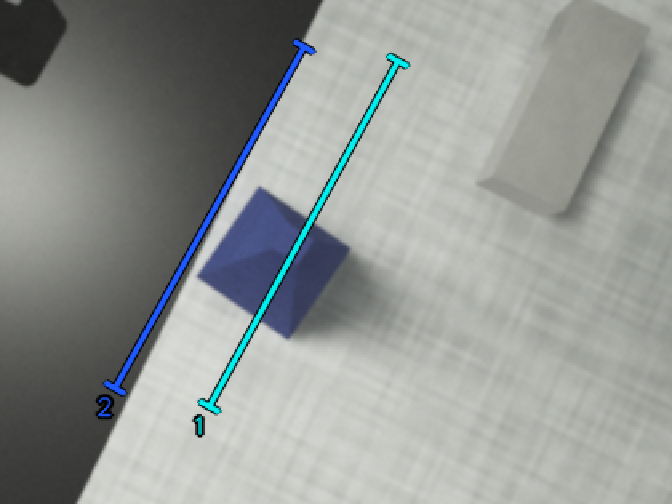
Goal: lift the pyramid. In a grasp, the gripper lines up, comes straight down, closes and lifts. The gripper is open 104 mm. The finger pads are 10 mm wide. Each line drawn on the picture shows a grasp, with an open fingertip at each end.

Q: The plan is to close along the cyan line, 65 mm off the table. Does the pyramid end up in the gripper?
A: Yes
